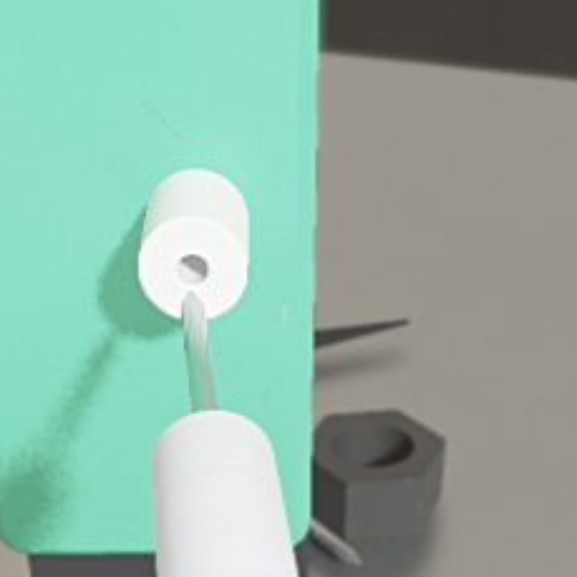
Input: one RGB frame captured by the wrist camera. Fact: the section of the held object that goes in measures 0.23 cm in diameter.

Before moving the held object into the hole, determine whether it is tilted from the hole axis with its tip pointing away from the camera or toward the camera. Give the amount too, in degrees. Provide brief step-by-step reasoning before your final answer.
Tip at [190, 291]
30 mm back along its center line: [212, 462]
If it were straight, that would be at [174, 464]
The difference has a component of 4.9 px toward the camera
At about 10.99 px/mm, that's 4.9 / 10.99 = 0.4 mm
Its back end leans asin(0.4 / 30) = 1° that way, so its tip points away from the camera
Answer: 1 degree away
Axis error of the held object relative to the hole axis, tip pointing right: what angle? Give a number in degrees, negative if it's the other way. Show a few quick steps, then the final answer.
Tip at [190, 291]
30 mm back along its center line: [212, 462]
If it were straight, that would be at [174, 464]
The difference has a component of 37.2 px right
At about 12.9 px/mm, that's 37.2 / 12.9 = 2.9 mm
Its back end leans asin(2.9 / 30) = 6° that way, so its tip points left
Answer: -6
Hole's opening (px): [192, 271]
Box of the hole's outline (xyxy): [176, 256, 208, 286]
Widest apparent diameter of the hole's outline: 32 px
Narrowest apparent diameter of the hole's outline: 30 px
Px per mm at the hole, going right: 10.2
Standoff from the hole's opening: 6.0 mm
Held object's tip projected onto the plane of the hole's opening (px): [192, 264]
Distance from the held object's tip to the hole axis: 0.7 mm
